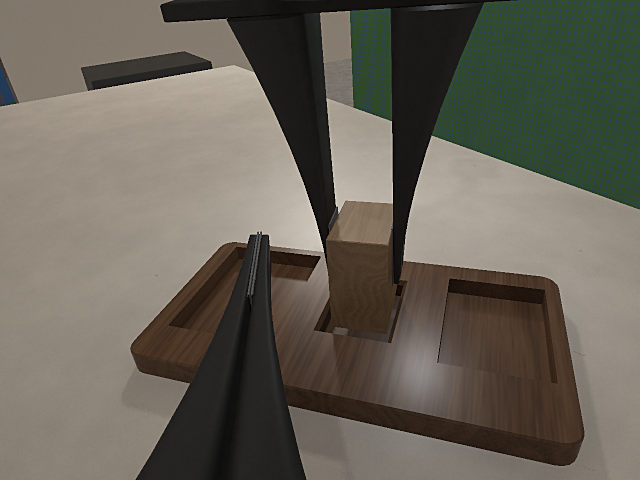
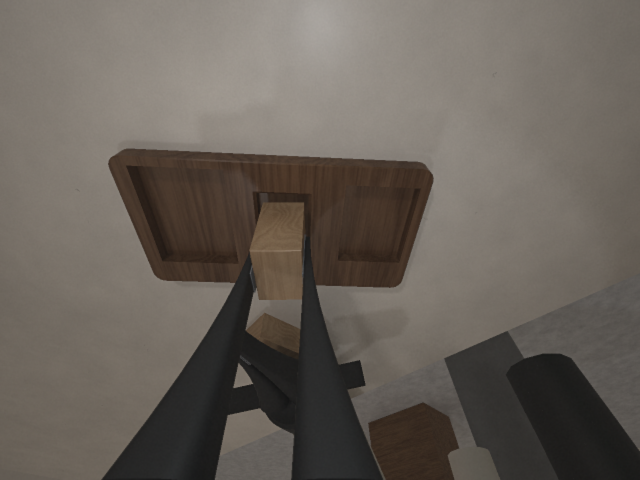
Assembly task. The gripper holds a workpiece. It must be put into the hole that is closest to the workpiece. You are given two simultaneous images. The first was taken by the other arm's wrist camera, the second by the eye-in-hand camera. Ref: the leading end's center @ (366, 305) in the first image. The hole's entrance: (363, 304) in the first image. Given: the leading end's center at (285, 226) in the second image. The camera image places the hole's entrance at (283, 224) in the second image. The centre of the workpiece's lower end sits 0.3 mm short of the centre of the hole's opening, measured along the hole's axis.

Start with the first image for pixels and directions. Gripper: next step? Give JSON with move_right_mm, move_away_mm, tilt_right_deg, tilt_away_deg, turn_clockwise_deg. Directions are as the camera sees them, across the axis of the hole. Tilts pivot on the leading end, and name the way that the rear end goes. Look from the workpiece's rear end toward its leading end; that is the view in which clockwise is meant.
{"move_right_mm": -1.3, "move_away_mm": 1.6, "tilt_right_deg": -1, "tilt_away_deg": 0, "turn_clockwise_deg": 3}
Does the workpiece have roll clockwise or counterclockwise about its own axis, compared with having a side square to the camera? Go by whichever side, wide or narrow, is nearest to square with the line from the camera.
Clockwise
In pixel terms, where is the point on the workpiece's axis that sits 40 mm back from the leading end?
(365, 238)
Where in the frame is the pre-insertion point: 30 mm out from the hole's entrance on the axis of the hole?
(361, 255)
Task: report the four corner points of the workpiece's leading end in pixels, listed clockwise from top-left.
(348, 280), (397, 286), (386, 334), (331, 327)
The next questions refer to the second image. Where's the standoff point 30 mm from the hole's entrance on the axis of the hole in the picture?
(278, 252)
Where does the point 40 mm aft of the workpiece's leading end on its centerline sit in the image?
(280, 265)
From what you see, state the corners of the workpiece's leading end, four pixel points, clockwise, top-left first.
(263, 202), (304, 201), (306, 247), (269, 247)
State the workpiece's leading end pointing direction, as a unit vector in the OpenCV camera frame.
[-0.02, -0.61, 0.79]
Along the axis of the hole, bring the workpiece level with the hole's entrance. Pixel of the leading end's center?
(285, 225)
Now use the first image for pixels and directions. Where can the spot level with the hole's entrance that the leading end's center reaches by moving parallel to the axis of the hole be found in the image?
(366, 306)
